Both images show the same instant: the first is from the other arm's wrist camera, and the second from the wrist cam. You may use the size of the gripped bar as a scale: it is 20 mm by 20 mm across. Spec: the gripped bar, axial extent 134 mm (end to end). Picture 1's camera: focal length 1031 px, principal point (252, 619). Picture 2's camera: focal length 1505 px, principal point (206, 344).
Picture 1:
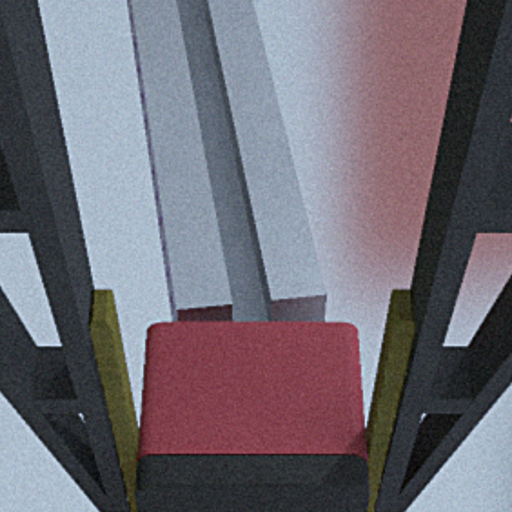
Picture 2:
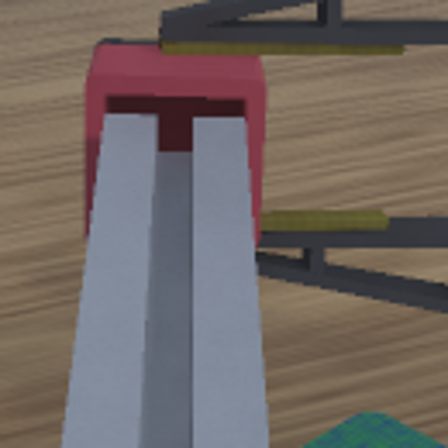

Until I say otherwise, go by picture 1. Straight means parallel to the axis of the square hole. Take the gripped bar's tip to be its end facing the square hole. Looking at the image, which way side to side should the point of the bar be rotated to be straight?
Left
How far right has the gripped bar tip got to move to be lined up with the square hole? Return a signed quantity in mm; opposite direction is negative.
0.0
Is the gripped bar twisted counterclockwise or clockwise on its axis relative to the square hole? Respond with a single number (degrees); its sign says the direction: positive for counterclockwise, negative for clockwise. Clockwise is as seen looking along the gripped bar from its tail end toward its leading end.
0
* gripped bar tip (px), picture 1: (252, 357)
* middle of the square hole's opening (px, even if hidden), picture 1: (252, 396)
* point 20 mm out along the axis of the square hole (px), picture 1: (252, 293)
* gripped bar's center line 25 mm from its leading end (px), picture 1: (229, 237)
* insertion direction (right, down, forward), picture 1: [0.00, 0.86, -0.51]
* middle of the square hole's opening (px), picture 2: (173, 165)
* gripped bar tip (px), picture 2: (173, 179)
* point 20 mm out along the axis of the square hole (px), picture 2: (172, 206)
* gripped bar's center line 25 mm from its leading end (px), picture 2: (171, 260)
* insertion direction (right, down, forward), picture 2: [-0.01, -0.39, 0.92]
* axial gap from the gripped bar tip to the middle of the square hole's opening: 7.4 mm
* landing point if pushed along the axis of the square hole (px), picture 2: (173, 165)
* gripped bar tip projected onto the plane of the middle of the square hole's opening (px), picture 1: (252, 396)
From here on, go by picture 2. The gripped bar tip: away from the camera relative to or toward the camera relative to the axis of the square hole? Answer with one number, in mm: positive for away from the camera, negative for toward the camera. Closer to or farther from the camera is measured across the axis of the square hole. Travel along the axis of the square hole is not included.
0.0
